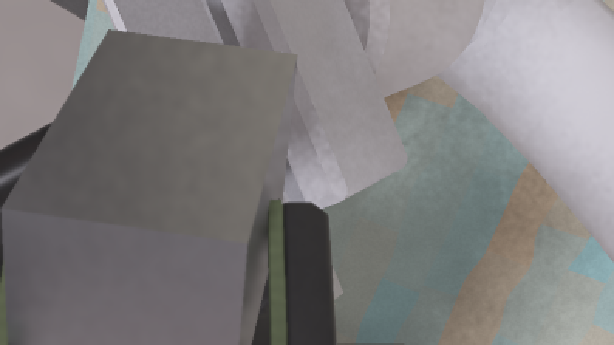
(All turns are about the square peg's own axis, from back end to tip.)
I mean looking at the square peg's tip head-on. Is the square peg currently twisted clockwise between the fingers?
no
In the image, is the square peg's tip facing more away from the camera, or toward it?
away
